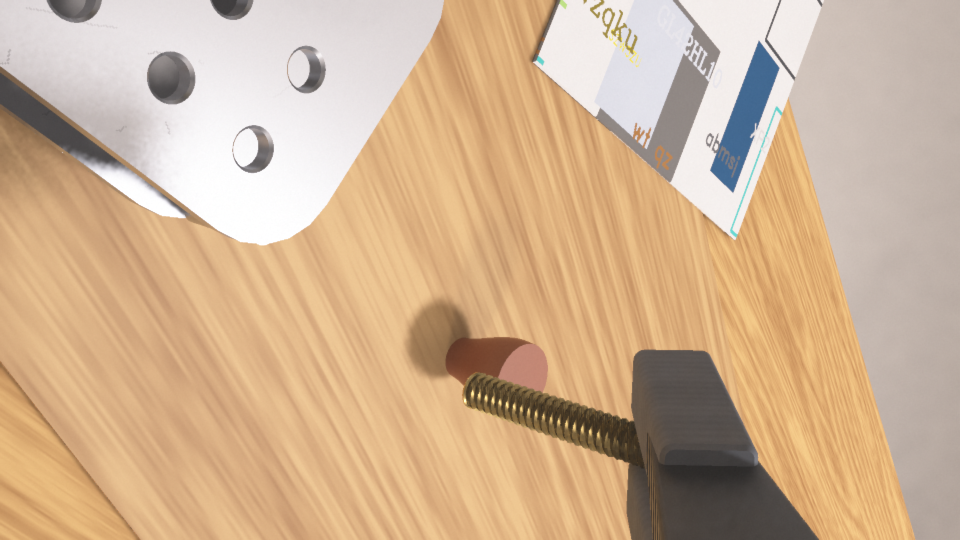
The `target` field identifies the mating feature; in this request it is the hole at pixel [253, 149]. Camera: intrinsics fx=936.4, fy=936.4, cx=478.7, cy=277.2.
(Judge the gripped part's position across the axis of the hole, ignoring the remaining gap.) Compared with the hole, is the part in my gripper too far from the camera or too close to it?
It's too far from the camera.

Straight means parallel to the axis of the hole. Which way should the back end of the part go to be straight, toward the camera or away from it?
Toward the camera, by 6°.

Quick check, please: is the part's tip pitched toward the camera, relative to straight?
Yes

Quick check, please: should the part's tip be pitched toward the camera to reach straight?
No

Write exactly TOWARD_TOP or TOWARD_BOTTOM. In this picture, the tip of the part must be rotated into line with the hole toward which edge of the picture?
TOWARD_TOP

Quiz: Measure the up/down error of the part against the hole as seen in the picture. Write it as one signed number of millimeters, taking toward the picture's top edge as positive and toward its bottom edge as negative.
-26 mm
